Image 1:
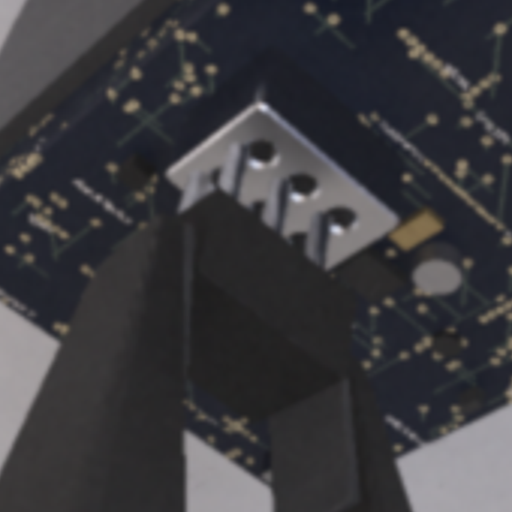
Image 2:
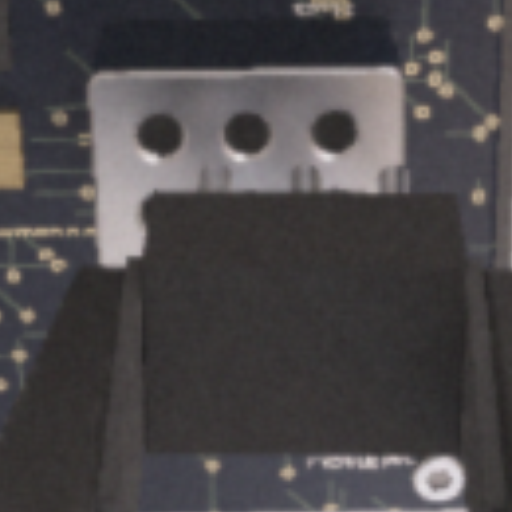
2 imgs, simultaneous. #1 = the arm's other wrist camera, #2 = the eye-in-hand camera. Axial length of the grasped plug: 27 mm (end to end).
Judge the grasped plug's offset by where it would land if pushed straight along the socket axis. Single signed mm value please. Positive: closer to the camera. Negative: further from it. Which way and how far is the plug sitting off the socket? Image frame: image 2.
-2.0
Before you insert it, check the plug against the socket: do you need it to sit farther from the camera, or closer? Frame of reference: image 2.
Closer
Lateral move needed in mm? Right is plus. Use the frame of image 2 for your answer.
-5.1 mm
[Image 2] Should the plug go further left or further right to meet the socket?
left
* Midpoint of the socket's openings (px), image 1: (282,200)
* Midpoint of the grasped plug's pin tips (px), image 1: (260,199)
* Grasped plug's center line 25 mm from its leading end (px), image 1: (230,337)
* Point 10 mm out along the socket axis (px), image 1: (272,248)
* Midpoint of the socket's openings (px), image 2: (248,175)
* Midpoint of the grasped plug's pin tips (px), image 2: (304,220)
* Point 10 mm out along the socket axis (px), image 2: (247,222)
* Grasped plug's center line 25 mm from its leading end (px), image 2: (303,347)
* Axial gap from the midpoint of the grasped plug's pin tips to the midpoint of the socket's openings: 5.6 mm
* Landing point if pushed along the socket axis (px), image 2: (303,194)
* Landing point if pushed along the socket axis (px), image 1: (266,172)
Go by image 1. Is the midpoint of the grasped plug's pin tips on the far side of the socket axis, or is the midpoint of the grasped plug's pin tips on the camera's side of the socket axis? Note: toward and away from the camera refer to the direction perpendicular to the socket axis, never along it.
Camera's side
